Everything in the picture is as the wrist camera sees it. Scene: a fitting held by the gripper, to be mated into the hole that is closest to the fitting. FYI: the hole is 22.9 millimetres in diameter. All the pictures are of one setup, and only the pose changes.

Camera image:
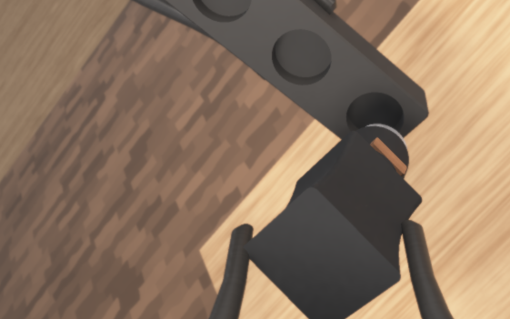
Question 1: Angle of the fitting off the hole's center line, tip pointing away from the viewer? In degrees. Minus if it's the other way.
11
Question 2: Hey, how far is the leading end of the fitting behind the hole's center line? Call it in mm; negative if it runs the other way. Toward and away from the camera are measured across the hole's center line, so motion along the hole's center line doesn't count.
6
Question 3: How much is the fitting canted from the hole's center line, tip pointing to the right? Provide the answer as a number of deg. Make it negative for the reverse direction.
12

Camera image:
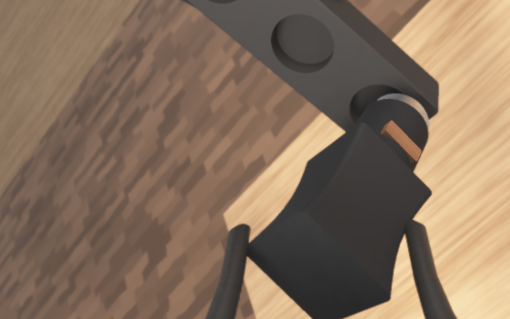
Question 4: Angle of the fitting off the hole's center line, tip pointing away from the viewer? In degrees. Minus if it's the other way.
-1
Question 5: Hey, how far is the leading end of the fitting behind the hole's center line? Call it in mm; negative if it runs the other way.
-1
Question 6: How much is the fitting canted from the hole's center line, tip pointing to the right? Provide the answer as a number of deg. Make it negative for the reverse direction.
13

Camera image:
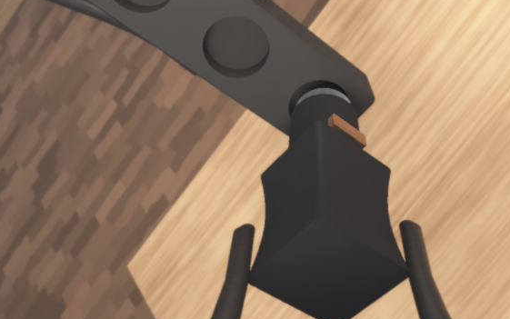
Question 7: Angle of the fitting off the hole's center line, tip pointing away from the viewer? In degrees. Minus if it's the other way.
-3
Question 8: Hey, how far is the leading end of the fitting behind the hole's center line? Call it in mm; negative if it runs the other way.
1
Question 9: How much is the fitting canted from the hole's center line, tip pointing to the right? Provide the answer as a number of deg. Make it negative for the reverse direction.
5

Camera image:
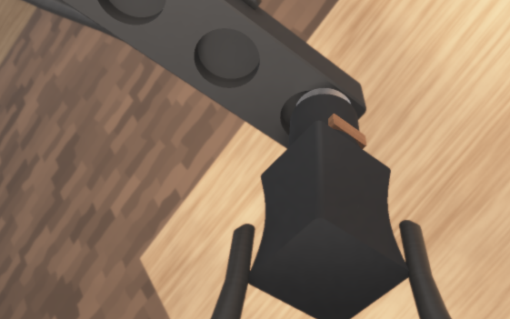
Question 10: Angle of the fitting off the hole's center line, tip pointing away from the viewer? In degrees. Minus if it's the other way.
-3
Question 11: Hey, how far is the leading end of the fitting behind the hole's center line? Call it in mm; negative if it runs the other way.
-3
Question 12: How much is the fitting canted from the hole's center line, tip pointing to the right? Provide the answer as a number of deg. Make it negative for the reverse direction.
2
